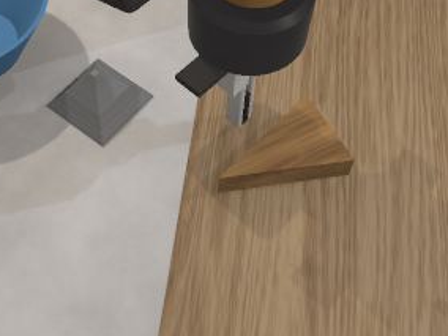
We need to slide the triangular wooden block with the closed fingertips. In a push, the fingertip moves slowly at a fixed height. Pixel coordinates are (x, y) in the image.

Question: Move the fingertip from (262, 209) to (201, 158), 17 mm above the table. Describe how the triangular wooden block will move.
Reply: It slides, and turns clockwise by about 20° (seen from above).
